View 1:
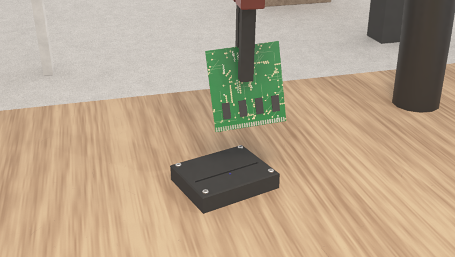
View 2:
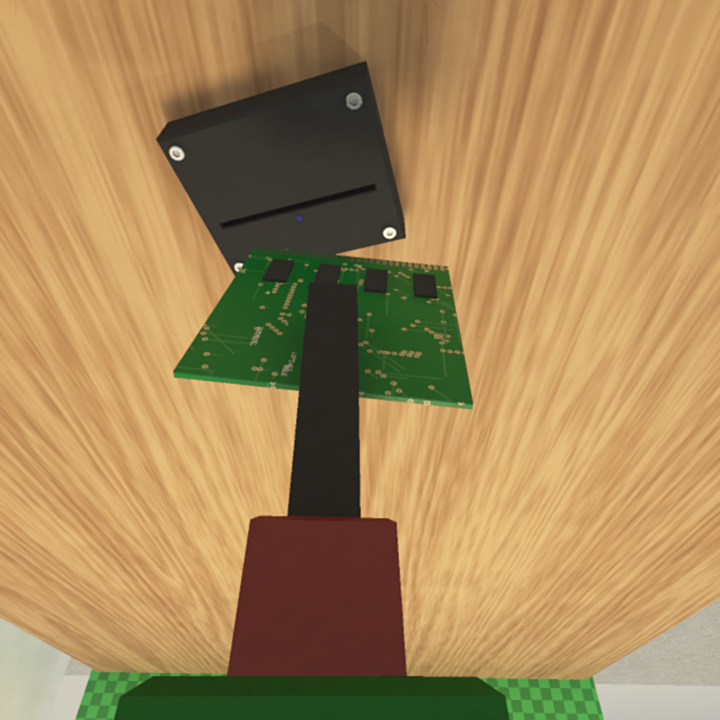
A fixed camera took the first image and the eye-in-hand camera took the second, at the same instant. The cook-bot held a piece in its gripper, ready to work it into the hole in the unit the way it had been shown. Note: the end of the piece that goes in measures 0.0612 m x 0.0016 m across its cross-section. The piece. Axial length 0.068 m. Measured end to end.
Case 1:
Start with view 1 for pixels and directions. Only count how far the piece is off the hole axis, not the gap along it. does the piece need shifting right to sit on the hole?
no

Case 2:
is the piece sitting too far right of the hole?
yes

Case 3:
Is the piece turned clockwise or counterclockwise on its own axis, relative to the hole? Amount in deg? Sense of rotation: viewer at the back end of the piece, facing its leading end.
Clockwise, 20°

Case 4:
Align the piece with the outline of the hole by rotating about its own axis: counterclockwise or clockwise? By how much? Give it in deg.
Counterclockwise, 20°

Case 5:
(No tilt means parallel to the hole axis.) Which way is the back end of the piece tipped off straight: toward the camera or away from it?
The back end is tipped away from the camera.

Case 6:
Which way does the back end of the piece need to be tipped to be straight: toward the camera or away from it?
The back end needs to be tipped toward the camera.

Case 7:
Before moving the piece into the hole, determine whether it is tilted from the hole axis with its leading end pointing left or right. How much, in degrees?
Right, 7°

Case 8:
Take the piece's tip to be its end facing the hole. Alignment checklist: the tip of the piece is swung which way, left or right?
right

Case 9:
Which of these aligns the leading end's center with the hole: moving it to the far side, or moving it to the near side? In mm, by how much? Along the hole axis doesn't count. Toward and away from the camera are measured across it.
Near side, 10 mm

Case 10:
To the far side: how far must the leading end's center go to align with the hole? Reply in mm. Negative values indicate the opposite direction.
-10
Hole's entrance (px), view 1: [227, 171]
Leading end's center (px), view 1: [251, 126]
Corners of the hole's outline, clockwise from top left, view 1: [195, 180], [256, 161], [258, 162], [196, 181]
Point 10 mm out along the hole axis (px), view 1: [227, 161]
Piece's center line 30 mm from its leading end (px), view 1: [247, 91]
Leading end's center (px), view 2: [351, 258]
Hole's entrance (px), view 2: [295, 207]
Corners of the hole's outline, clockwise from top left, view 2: [220, 223], [373, 184], [374, 190], [223, 228]
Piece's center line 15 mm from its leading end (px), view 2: [346, 278]
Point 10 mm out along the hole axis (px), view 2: [292, 221]
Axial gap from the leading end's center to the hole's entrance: 38 mm
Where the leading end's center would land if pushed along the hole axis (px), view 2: [353, 197]
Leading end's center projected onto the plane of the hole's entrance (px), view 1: [250, 165]

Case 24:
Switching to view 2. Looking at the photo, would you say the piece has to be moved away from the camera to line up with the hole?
Yes
